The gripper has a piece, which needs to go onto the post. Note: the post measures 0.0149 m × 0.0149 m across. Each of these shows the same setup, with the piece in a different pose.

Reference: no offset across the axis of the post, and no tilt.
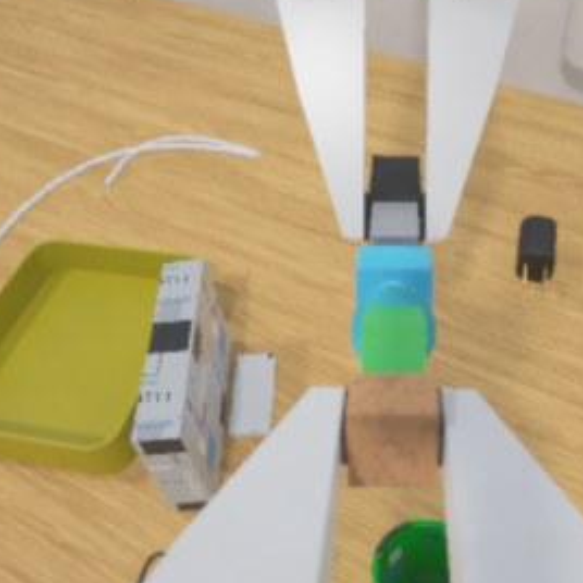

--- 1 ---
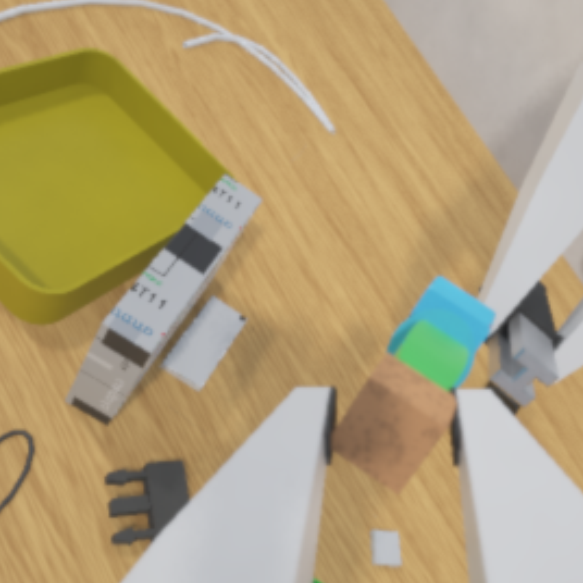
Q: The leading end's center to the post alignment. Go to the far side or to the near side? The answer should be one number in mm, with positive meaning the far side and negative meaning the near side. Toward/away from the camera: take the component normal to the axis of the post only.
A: 20.9
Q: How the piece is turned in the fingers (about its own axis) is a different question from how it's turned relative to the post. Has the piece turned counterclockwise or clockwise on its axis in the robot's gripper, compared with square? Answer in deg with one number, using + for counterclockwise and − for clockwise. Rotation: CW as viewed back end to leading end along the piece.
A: -30.5
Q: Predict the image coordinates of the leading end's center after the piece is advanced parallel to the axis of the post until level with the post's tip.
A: (449, 318)
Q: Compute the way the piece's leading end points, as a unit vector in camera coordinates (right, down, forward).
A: [0.24, -0.32, 0.92]

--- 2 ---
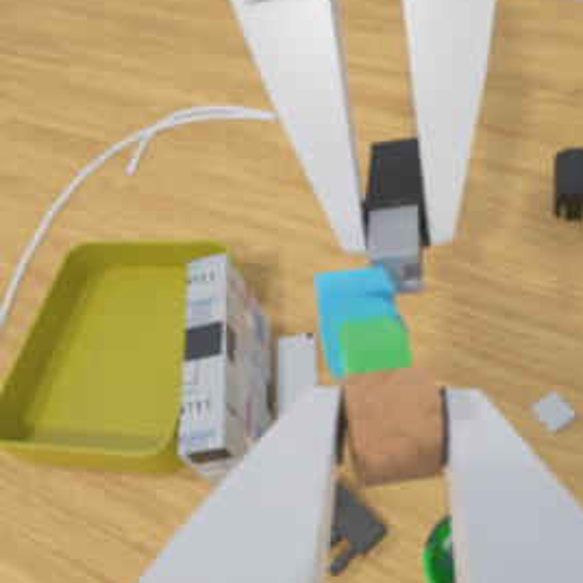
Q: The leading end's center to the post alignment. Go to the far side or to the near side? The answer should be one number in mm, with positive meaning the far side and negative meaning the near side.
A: -7.3
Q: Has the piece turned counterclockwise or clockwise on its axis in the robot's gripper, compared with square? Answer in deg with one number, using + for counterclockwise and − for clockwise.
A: 4.2
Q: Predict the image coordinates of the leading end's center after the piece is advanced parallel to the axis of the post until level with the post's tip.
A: (353, 294)
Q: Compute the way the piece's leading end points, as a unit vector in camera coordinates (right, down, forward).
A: [-0.15, -0.40, 0.90]

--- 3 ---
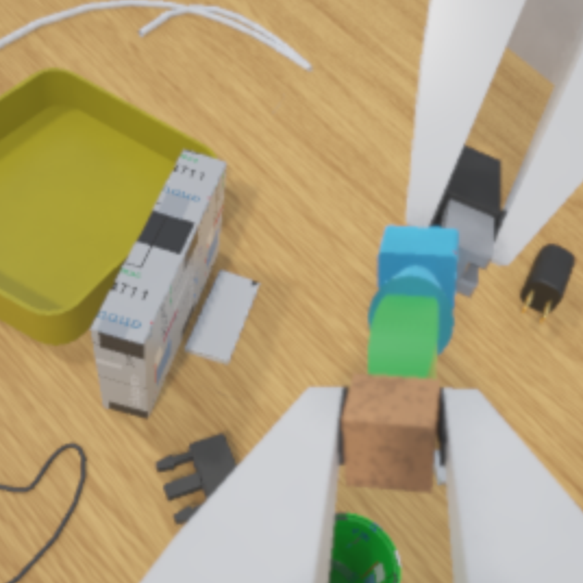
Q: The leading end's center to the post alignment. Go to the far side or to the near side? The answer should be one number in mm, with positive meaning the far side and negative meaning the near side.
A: 1.9
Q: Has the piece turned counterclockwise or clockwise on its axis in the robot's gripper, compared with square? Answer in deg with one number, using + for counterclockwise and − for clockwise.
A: 0.5
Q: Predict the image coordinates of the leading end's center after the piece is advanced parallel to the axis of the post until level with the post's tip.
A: (421, 258)
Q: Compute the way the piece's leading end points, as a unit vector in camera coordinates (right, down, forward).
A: [0.12, -0.59, 0.80]
